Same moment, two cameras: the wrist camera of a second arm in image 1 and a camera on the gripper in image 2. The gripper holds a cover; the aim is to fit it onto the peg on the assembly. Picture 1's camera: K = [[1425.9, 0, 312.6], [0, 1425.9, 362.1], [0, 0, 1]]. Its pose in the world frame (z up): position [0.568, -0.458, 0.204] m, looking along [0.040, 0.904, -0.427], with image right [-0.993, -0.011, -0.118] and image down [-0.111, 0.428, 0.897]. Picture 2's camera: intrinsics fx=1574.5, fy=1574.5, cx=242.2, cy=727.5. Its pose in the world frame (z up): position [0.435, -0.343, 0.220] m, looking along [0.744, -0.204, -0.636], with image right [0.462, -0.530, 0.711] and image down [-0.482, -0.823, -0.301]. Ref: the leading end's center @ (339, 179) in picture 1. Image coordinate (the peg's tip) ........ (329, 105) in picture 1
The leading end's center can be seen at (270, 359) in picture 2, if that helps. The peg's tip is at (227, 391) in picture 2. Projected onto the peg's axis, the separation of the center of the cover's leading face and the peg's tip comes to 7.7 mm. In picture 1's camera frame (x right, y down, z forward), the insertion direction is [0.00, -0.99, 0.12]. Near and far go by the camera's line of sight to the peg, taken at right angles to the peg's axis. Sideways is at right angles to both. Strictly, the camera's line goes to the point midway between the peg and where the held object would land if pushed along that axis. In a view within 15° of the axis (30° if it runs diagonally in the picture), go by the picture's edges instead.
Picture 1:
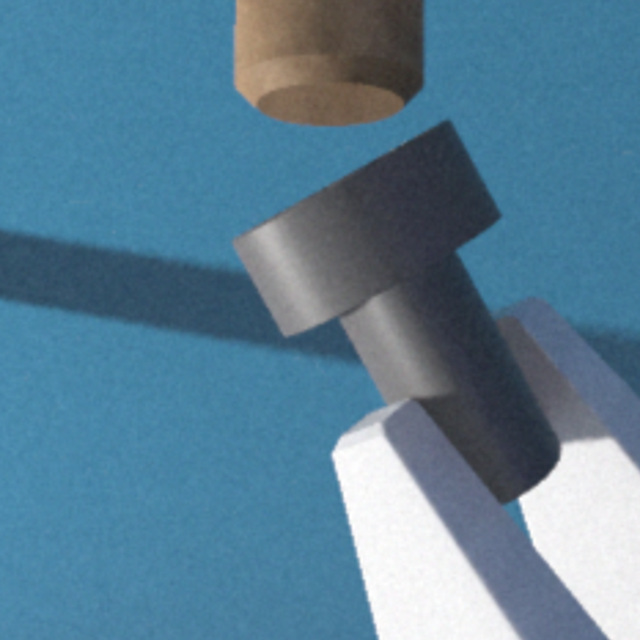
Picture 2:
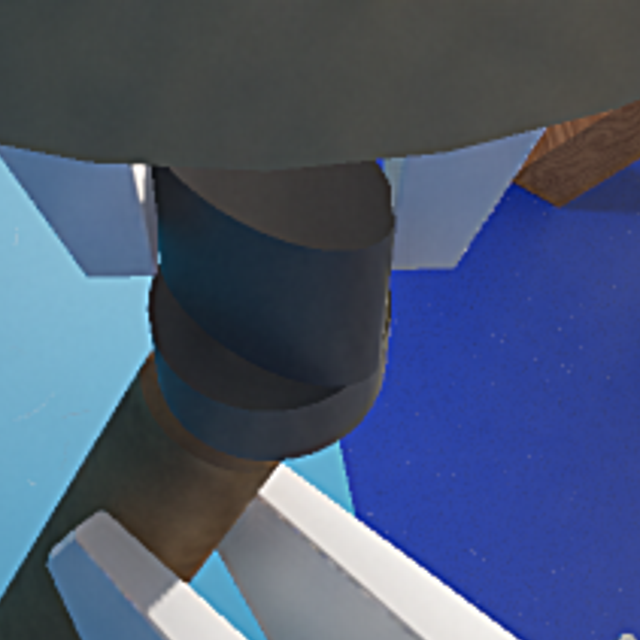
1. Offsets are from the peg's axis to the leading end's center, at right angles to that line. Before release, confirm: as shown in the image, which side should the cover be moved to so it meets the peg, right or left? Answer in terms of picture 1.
Left
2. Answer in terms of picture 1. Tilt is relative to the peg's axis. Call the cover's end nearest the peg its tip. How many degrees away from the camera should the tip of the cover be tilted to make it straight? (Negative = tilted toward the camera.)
14°
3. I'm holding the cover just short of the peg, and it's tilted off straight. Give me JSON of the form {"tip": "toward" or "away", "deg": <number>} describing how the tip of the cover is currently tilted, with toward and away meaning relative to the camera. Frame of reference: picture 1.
{"tip": "toward", "deg": 14}
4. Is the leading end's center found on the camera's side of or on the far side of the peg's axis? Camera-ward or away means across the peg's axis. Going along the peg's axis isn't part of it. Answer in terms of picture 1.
Camera's side
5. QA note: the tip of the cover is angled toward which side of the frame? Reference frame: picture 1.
Left
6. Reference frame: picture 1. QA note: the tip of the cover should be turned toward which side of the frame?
Right
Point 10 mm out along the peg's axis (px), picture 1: (329, 209)
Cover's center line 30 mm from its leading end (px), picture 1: (492, 458)
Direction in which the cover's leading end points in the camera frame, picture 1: [-0.49, -0.87, -0.10]
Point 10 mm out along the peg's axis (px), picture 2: (271, 326)
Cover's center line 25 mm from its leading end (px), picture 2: (267, 205)
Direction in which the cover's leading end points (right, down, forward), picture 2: [0.03, 0.31, 0.95]
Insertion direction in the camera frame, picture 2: [-0.45, 0.49, 0.75]
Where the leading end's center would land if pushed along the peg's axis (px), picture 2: (236, 408)
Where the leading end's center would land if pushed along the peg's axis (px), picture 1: (339, 98)
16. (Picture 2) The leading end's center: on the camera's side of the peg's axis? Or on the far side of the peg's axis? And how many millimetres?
Camera's side, 1 mm
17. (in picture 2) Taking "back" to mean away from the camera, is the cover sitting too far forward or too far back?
too far forward
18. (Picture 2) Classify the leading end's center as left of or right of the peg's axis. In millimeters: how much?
Right, 2 mm
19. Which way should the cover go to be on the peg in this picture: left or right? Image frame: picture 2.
left
